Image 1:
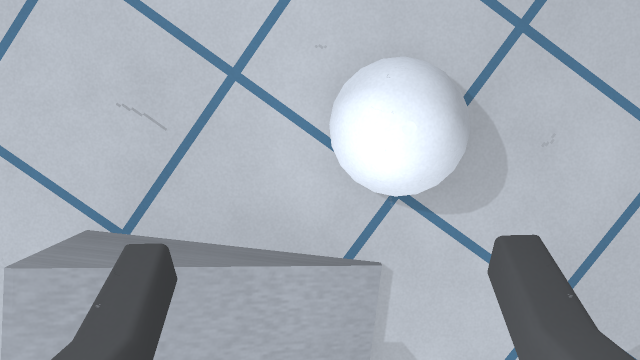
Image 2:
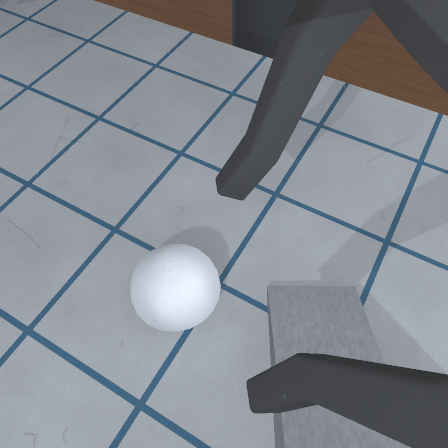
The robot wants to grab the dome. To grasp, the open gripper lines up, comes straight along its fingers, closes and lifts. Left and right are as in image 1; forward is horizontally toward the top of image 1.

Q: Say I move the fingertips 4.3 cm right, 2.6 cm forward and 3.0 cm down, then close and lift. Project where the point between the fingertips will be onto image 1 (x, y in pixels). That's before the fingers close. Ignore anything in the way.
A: [504, 127]

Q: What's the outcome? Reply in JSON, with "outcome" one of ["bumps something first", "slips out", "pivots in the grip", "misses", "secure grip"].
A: {"outcome": "bumps something first"}
